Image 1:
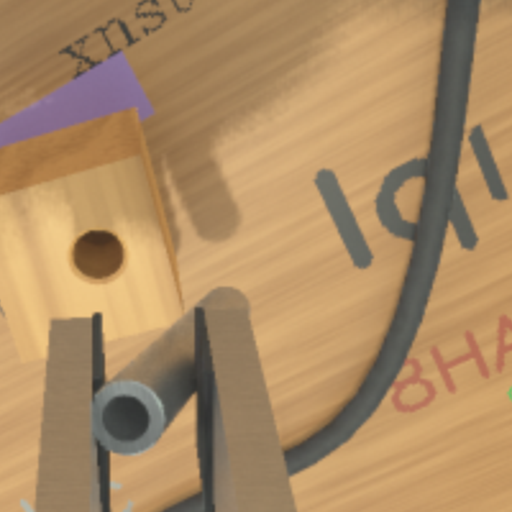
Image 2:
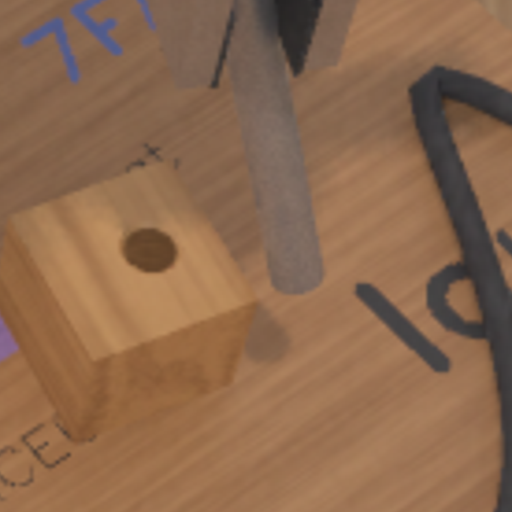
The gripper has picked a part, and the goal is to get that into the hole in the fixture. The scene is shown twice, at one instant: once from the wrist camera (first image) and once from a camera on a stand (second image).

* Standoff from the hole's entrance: 1.9 mm
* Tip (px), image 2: (297, 276)
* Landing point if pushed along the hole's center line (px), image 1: (224, 307)
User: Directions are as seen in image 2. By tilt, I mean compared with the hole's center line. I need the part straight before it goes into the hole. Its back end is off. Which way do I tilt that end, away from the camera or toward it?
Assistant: Toward the camera.
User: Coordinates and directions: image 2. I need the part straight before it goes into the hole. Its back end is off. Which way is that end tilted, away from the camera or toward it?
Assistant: Away from the camera.
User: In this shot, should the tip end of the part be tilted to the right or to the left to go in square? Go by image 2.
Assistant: It should be tilted to the left.
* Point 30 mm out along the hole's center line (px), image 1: (97, 326)
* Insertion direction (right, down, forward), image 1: [0.04, -0.56, 0.83]
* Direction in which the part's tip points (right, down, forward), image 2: [0.29, 0.69, 0.67]
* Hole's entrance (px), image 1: (98, 256)
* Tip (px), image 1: (225, 311)
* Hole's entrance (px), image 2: (150, 247)
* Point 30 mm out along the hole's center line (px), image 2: (174, 153)
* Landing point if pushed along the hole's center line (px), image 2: (295, 281)
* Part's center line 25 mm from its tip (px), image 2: (278, 175)
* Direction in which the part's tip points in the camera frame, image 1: [0.28, -0.29, 0.91]
